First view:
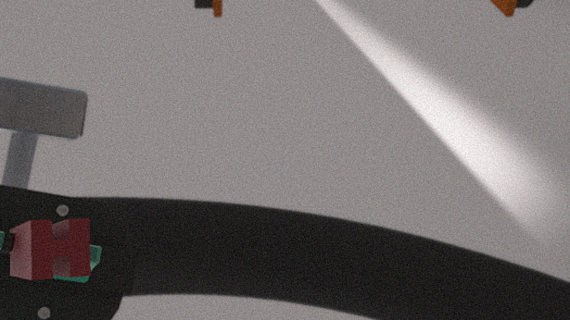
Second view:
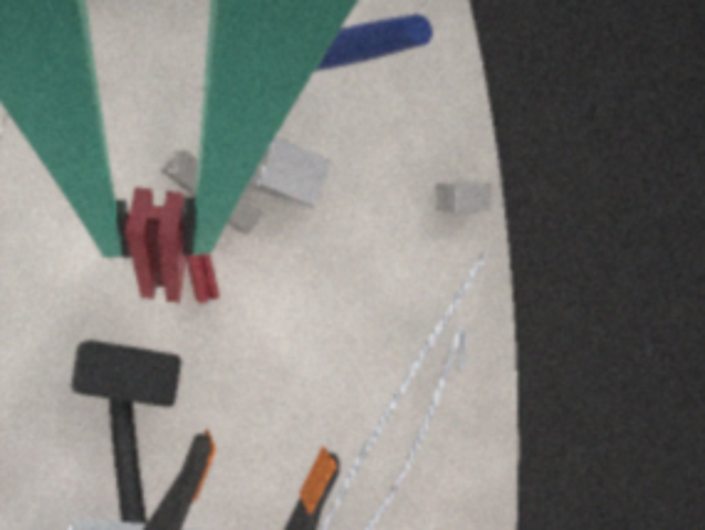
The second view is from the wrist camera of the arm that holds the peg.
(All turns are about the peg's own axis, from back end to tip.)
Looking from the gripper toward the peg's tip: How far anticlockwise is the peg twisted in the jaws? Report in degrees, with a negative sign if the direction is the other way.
-11.6
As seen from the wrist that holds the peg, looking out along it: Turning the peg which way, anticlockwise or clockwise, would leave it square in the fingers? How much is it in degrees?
11.6 degrees anticlockwise
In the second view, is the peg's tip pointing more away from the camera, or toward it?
Away
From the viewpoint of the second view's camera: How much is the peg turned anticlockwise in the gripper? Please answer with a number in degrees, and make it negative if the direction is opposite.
-11.6
